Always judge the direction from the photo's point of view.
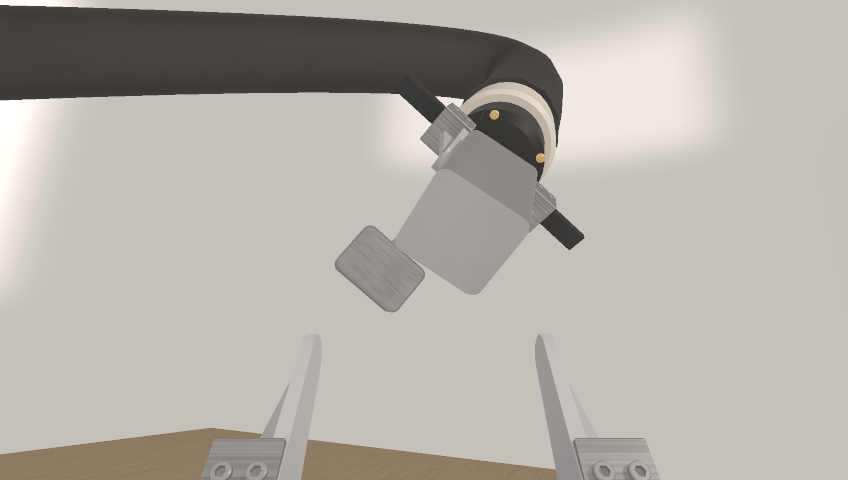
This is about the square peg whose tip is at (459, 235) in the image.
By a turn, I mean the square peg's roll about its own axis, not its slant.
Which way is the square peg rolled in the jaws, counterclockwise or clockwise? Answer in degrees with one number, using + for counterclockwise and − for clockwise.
+9
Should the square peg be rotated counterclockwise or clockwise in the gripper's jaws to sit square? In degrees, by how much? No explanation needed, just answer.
Clockwise, 9°
